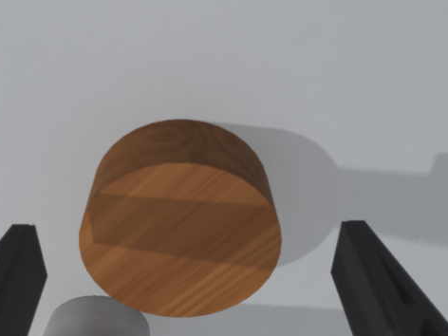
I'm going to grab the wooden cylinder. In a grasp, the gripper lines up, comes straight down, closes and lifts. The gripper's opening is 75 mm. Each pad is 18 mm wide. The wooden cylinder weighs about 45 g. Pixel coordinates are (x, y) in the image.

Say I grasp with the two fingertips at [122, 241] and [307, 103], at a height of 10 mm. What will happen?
A finger hits the wooden cylinder on the way in.
